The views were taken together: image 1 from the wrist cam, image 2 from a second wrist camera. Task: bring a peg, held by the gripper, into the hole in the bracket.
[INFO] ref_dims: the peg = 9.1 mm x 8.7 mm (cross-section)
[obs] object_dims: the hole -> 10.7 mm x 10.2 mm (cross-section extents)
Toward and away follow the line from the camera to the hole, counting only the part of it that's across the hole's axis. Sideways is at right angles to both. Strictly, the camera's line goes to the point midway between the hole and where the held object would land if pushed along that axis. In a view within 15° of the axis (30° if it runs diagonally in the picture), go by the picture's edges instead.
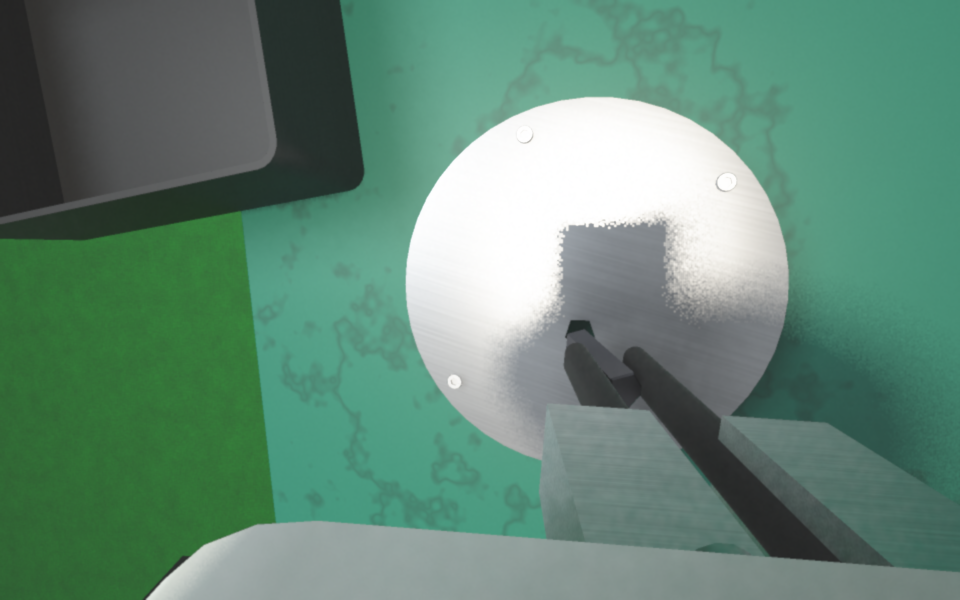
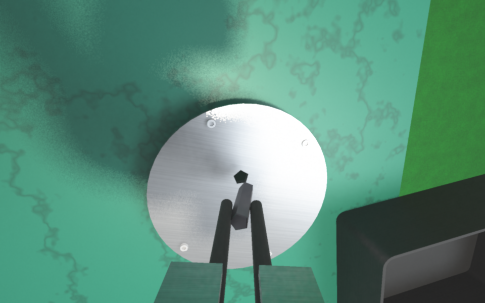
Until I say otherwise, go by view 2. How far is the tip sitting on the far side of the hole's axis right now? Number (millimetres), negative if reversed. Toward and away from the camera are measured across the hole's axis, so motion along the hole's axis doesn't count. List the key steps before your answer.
Tip at (246, 188), hole at (241, 177)
Gap along the axis ≈ 17.4 mm
Pushed straight in, it lands at (241, 177)
Its miss has a component of 0.1 px nearer to the camera
Scale that way ≈ 1.28 px/mm
Offset = 0.1 / 1.28 = 0.1 mm
Answer: -0.1

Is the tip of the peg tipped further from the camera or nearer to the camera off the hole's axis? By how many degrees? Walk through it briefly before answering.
Tip at (246, 188)
30 mm back along its center line: (241, 211)
If it were straight, that would be at (259, 215)
The difference has a component of 9.7 px nearer to the camera
At about 1.65 px/mm, that's 9.7 / 1.65 = 5.9 mm
Its tail end leans asin(5.9 / 30) = 11° that way, so its tip points further from the camera
Answer: Further, 11°

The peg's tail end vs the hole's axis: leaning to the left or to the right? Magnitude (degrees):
Left, 15°

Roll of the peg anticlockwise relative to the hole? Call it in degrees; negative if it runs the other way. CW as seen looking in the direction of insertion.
12
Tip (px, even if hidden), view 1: (578, 342)
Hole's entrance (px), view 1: (579, 332)
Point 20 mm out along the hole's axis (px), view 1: (577, 343)
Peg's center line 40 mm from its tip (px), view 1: (625, 390)
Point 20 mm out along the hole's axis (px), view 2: (247, 190)
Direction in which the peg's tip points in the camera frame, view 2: [0.12, -0.25, 0.96]
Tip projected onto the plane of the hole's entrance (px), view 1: (579, 333)

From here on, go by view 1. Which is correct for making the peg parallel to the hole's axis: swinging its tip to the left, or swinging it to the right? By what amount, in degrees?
Right, 18°

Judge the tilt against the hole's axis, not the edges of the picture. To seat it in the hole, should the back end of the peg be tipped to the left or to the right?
left
